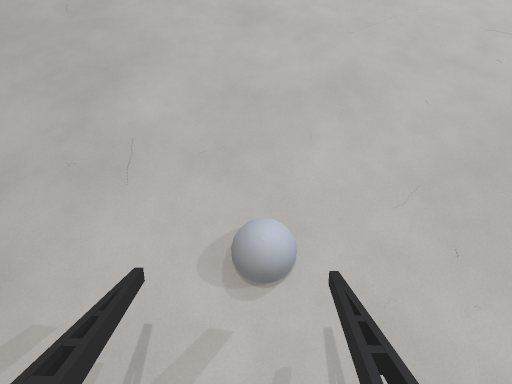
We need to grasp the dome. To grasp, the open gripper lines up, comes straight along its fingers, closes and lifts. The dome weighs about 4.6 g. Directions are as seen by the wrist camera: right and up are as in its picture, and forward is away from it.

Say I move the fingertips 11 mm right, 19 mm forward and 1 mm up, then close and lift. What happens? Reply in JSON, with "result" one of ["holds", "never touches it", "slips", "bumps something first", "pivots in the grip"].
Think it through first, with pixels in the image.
Open fingertips: [185, 259] and [344, 261]
Their height above the table: 9 mm
Way in: clear.
The fingers overlap it by 3 mm from their tips.
They meet a corner or a slope.
That's too steep for friction to hold.
Answer: {"result": "slips"}

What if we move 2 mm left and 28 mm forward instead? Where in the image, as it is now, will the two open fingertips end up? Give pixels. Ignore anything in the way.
[160, 258] and [309, 260]

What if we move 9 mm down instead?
[144, 298] and [328, 301]

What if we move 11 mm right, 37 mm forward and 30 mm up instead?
[193, 193] and [334, 194]
